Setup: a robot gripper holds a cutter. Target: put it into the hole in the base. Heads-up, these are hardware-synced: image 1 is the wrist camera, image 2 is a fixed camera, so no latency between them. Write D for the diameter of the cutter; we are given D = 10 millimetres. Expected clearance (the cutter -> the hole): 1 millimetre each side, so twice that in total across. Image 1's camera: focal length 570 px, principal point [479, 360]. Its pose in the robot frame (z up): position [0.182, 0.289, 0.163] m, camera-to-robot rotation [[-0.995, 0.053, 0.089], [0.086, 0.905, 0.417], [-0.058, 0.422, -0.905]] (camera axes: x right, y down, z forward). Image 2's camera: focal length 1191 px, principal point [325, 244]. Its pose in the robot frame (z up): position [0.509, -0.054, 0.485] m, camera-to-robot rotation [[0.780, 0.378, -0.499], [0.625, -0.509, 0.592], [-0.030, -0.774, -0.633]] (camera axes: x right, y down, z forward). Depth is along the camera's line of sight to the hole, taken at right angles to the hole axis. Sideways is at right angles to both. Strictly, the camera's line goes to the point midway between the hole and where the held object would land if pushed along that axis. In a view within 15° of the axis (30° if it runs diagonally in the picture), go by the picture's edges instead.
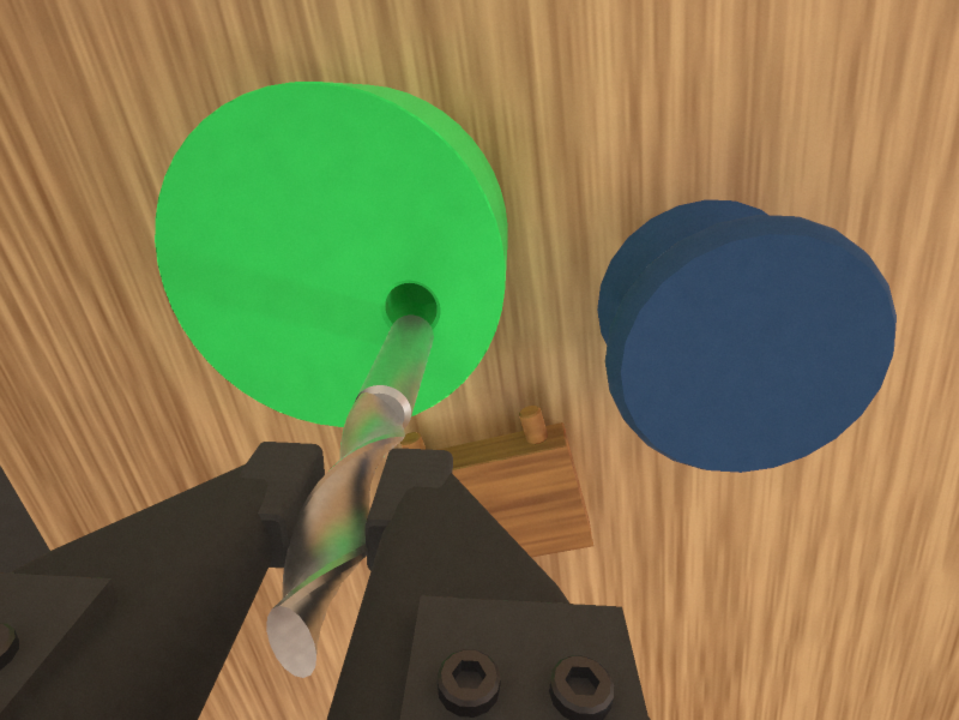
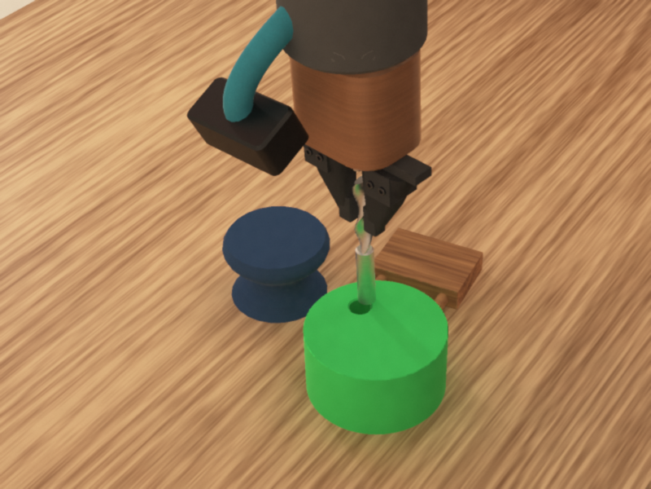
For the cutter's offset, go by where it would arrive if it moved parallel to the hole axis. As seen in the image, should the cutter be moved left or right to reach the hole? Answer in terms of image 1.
Left

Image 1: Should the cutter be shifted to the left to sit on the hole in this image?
Yes
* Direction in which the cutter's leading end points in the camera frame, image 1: [0.04, -0.41, 0.91]
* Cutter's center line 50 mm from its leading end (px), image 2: [363, 229]
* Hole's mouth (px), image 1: [410, 309]

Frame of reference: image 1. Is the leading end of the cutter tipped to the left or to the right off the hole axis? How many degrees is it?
Left, 1 degree

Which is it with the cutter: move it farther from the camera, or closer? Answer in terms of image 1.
Move it closer to the camera, 5.2 mm.

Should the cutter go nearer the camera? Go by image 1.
Yes
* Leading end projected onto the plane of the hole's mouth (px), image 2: [366, 300]
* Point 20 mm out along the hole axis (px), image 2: [359, 278]
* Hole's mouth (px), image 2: [360, 306]
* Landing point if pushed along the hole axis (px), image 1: [412, 333]

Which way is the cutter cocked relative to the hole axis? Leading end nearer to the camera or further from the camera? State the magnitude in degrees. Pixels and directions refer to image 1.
Further, 1 degree
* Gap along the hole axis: 0.3 mm
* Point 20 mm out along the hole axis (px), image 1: [393, 344]
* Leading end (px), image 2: [366, 300]
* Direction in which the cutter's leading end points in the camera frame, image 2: [0.06, 0.78, 0.63]
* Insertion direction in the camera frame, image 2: [0.03, 0.77, 0.63]
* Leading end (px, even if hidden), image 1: [412, 334]
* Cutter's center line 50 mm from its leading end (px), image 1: [364, 456]
